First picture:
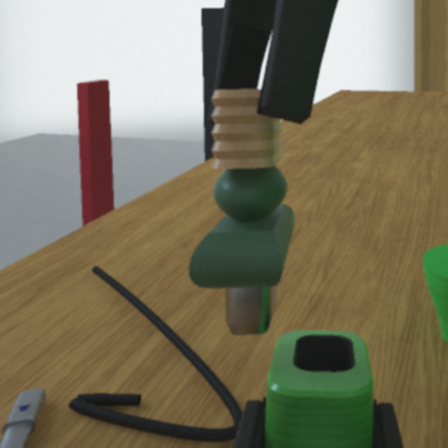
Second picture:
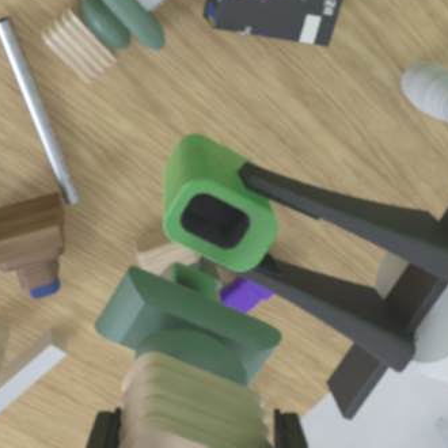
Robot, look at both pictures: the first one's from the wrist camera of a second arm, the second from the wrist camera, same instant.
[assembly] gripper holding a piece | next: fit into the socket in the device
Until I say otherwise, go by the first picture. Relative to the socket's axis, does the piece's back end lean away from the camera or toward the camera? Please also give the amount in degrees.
toward, 2°

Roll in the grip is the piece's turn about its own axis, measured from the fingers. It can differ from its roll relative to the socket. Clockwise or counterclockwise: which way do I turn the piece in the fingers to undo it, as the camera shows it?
counterclockwise

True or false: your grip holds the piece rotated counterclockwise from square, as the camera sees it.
False

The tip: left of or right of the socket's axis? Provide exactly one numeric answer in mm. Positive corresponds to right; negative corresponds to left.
-20.8

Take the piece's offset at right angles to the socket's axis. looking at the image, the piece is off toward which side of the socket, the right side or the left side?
the left side

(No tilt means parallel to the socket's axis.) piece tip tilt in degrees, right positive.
3

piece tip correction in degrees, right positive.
-3

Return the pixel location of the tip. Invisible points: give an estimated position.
(252,322)

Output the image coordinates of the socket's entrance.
(324,351)

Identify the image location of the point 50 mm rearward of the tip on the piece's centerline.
(251,145)

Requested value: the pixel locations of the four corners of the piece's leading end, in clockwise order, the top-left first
(238,311), (273,310), (267,334), (228,335)

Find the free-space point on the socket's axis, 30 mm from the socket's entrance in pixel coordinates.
(327,242)

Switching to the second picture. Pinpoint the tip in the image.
(186,279)

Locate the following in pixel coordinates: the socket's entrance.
(215,221)

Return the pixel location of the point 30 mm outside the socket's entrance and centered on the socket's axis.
(223,272)

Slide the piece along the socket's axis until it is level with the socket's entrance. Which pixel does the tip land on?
(185,267)

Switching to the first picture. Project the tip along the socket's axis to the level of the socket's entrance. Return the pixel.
(251,349)

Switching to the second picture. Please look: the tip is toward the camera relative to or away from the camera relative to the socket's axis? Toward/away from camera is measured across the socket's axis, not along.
away
